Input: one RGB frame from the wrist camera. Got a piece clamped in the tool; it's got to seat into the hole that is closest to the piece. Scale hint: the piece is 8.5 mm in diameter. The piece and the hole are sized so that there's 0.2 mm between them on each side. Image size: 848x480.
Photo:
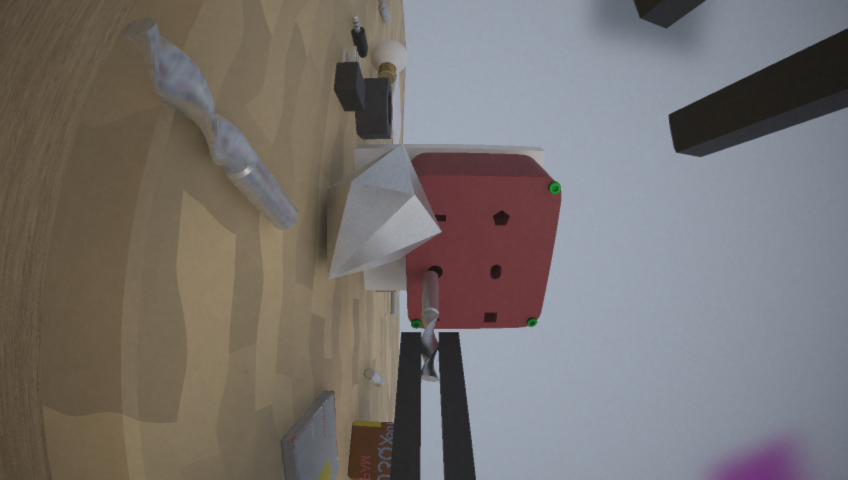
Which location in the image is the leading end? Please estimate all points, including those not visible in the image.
(430,276)

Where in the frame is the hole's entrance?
(435,272)

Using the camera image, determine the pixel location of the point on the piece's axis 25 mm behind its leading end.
(430,304)

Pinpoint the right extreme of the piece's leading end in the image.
(436,275)

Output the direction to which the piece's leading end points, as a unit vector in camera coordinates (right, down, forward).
[0.02, -0.52, 0.86]

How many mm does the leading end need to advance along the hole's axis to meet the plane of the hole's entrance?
2 mm

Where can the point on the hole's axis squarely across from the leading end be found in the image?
(435,274)

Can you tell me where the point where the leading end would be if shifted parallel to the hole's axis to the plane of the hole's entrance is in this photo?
(430,273)

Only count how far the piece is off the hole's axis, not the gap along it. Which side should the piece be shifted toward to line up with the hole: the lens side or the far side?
the lens side

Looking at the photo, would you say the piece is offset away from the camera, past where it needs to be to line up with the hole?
Yes

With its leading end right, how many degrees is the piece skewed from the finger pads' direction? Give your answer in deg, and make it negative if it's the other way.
1

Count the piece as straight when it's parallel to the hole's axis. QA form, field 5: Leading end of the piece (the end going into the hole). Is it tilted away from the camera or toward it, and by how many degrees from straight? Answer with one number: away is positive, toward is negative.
-4°

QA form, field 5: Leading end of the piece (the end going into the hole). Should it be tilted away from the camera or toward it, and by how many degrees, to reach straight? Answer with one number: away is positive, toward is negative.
4°

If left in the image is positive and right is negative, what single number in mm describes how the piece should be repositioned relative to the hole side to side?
-3 mm

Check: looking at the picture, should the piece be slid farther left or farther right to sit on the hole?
Farther right

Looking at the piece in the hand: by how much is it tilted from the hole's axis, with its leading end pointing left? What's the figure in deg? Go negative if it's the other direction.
-1
